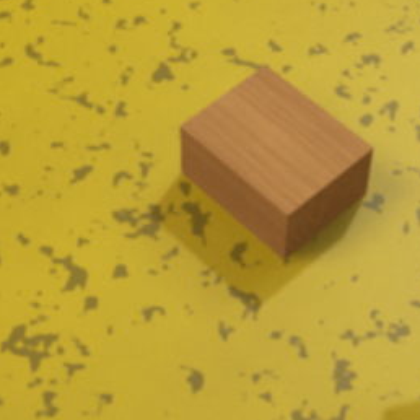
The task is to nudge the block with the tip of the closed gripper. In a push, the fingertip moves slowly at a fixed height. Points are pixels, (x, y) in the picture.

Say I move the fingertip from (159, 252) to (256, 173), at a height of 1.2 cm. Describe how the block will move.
It slides along with almost no turn.
